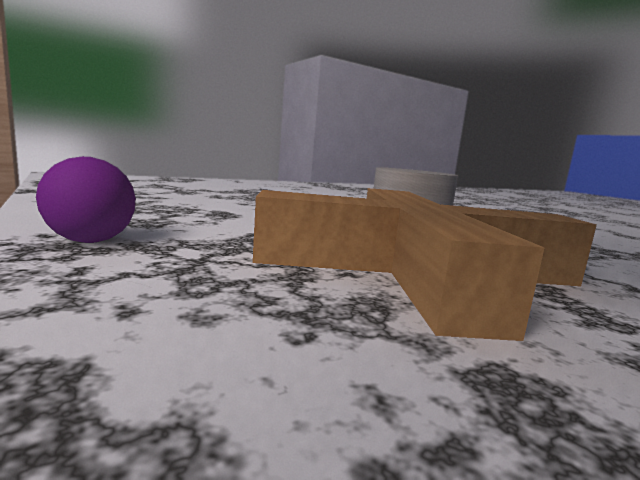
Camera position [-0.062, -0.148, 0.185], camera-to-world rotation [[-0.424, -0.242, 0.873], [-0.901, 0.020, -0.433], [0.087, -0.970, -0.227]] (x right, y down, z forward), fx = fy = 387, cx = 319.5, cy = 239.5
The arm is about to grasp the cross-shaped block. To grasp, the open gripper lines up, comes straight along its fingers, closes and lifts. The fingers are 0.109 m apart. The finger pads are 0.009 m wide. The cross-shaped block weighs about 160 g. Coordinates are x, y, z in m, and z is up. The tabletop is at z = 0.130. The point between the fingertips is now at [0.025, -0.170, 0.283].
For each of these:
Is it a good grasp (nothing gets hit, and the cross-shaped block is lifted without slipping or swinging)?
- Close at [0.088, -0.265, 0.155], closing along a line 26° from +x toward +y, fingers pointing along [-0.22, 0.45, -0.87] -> Yes.
